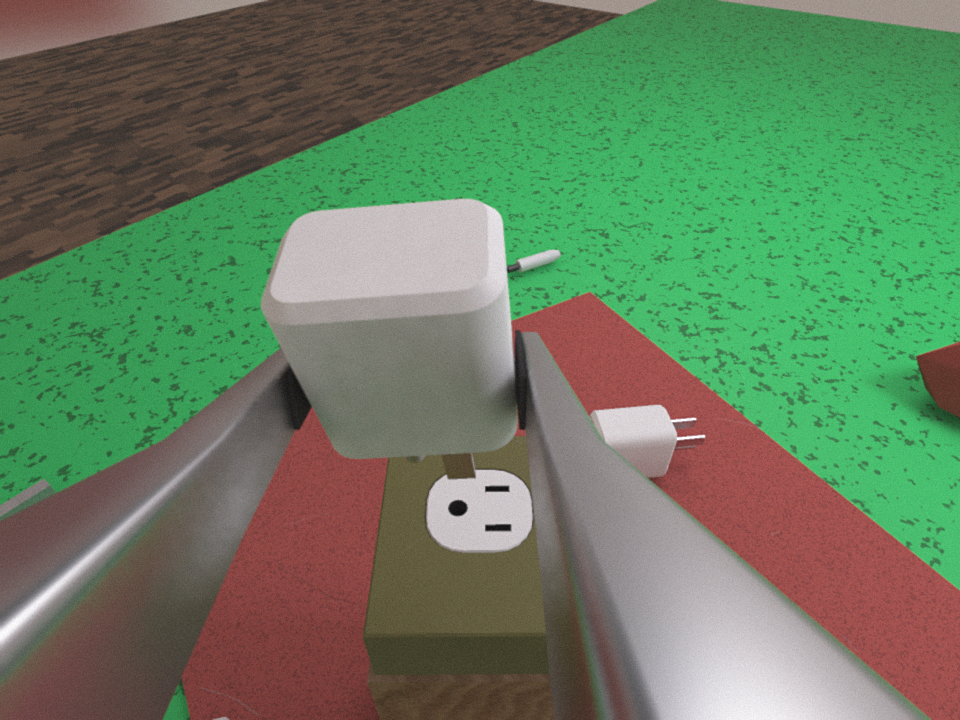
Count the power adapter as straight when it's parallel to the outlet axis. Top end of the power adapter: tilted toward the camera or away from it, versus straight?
Toward

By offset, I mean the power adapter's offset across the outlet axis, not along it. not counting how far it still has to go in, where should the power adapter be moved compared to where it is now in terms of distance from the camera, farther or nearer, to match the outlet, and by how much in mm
farther, 6 mm

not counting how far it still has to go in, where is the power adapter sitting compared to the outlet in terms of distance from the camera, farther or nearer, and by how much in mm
nearer, 6 mm

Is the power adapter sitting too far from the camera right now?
No

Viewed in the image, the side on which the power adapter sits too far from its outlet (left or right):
Left

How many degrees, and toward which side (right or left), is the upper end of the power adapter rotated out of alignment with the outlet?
6° to the left
